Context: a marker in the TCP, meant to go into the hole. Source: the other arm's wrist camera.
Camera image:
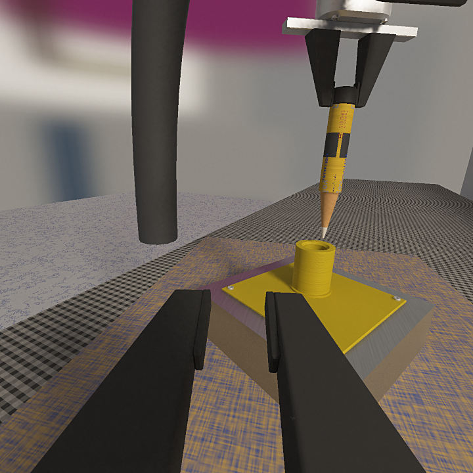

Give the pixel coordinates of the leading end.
[322, 238]
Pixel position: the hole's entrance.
[315, 245]
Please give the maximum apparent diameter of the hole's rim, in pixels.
23 px
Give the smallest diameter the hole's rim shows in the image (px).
7 px
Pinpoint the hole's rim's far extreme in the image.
[315, 242]
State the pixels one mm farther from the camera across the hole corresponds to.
0.4
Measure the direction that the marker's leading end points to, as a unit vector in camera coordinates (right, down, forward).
[-0.05, 0.96, 0.28]
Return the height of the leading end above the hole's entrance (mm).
6.6 mm
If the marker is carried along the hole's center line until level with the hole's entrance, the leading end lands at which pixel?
[321, 245]
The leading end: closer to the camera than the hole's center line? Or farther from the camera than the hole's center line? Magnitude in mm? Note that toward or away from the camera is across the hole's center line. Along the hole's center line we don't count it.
Unclear from this view: somewhere between 6.0 mm closer and 6.0 mm farther. A closer look or another angle would help.
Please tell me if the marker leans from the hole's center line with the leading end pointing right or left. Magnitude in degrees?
left, 1 degree
